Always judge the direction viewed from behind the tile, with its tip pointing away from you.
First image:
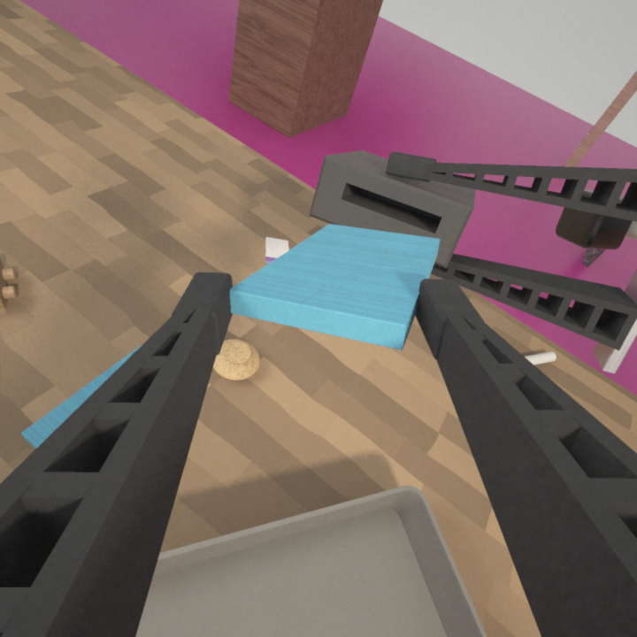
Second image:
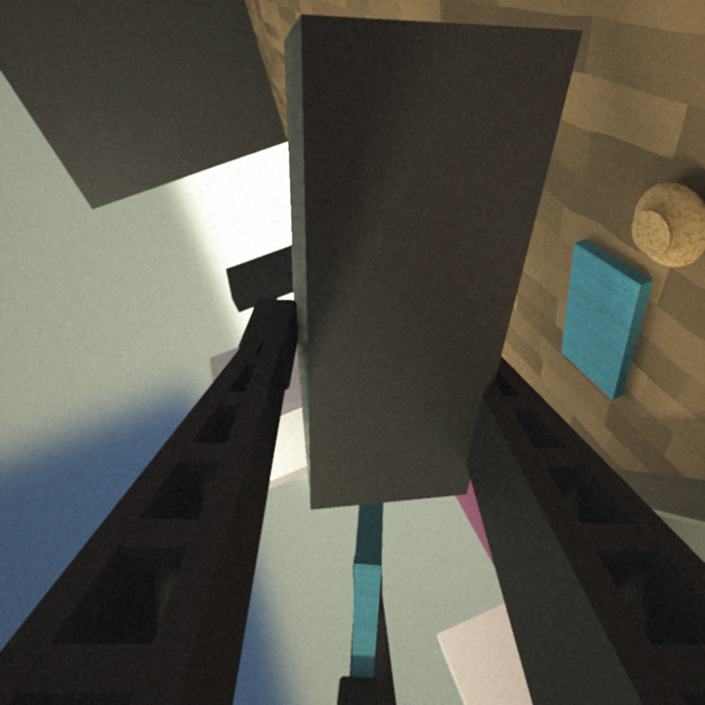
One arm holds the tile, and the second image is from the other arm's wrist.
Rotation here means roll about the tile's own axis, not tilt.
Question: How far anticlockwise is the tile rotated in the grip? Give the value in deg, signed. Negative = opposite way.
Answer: 0
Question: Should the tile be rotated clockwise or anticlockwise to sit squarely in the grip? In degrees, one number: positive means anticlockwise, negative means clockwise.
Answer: 0
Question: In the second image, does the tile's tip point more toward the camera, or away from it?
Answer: Toward
